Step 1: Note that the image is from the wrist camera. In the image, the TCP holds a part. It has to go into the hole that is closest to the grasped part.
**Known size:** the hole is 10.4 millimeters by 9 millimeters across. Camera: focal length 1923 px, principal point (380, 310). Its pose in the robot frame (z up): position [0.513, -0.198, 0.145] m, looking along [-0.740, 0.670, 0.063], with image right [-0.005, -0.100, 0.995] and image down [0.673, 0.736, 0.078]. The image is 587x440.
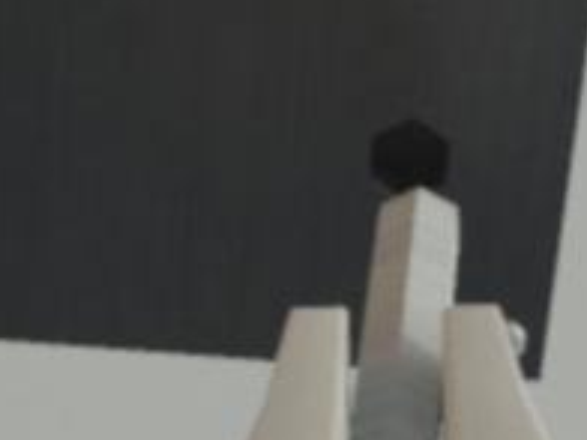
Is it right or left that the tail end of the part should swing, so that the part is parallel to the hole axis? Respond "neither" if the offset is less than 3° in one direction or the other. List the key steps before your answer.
Tip at (419, 222)
30 mm back along its center line: (397, 414)
If it were straight, that would be at (435, 343)
The difference has a component of 47.0 px left
At about 11.19 px/mm, that's 47.0 / 11.19 = 4.2 mm
Its tail end leans asin(4.2 / 30) = 8° that way, so its tip points right
Answer: Right
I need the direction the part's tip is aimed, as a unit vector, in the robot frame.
[-0.99, 0.07, 0.08]
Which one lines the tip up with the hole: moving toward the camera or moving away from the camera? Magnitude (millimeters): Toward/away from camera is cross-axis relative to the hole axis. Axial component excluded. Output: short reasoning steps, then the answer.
Tip at (419, 222), hole at (408, 161)
Gap along the axis ≈ 28.1 mm
Pushed straight in, it lands at (408, 136)
Its miss has a component of 24.5 px toward the camera
Scale that way ≈ 8.16 px/mm
Offset = 24.5 / 8.16 = 3.0 mm
Answer: Away, 3.0 mm
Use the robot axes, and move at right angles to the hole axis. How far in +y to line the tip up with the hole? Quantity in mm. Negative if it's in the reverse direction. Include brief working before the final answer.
Move right ≈ -0.3 mm, along [-0.07, -0.21, 0.98]
Move away from the camera ≈ 3.0 mm, along [0.32, 0.92, 0.22]
y: -0.3 × -0.21 + 3.0 × 0.92 = 2.8 mm
Answer: 2.8
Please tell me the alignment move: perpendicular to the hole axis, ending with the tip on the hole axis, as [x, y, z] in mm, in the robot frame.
[1.0, 2.8, 0.4]
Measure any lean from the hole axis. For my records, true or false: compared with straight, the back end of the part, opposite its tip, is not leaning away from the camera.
False
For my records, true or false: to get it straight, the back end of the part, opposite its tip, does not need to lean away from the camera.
True
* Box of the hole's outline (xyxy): [368, 121, 448, 200]
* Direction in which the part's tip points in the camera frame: [0.08, -0.61, 0.79]
